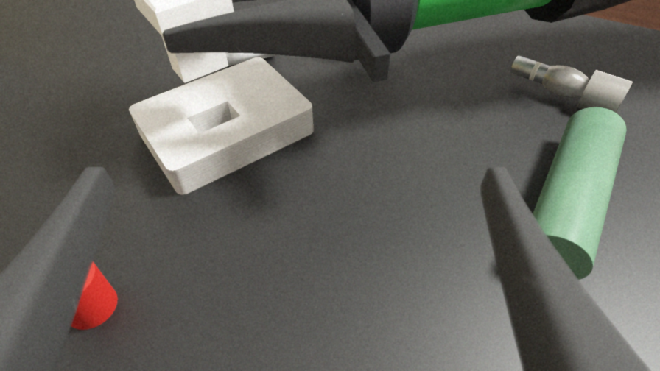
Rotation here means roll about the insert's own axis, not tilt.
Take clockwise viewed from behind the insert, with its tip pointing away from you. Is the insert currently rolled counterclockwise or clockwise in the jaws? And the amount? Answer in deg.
counterclockwise, 18°
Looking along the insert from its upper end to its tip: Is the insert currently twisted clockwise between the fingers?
no
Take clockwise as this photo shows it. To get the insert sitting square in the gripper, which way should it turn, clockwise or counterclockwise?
clockwise
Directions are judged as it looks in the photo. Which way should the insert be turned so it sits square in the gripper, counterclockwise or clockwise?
clockwise
